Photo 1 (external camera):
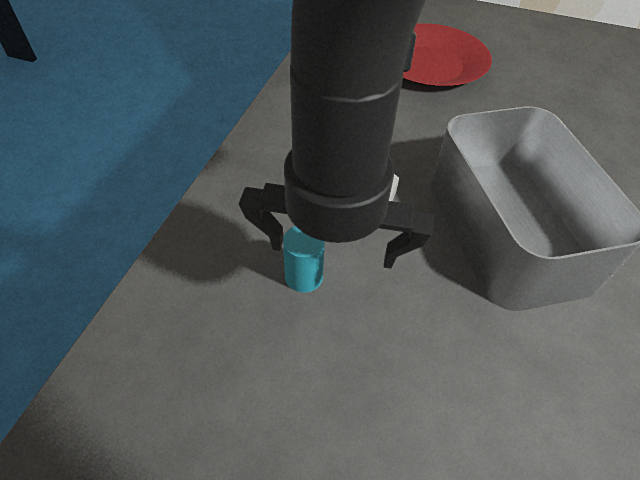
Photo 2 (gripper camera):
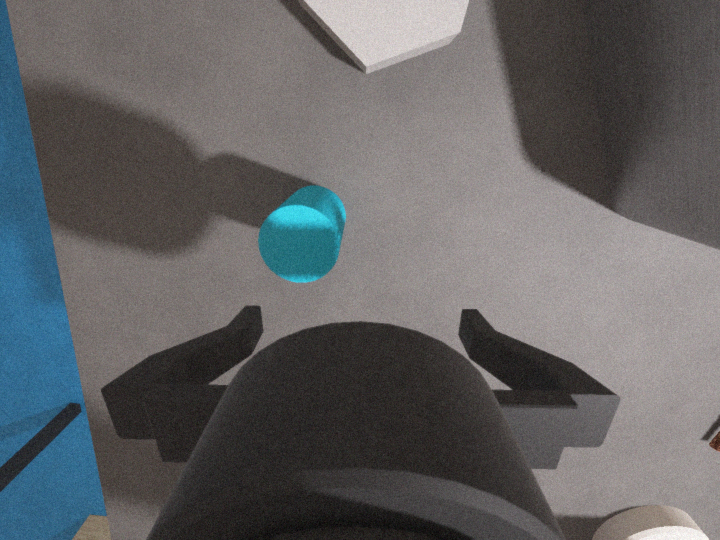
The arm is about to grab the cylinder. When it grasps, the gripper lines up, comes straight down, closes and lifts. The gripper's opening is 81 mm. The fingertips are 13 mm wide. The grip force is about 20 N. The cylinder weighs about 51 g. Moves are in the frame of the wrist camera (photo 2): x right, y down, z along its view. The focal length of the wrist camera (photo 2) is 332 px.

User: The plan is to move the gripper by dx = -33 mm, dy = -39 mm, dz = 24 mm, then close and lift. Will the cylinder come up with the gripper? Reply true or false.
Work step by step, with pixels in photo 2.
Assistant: Open fingertips: (208, 231) and (375, 234)
Their height above the table: 41 mm
Way in: clear.
The fingers overlap it by 15 mm from their tips.
Width at the pads: 35 mm
Once gripped, the pads press on it head-on.
Weight: about 51 g
Center of mass: (308, 228), 1 mm horizontally from the middle of where it's gripped
The pads can hold that.
Answer: true
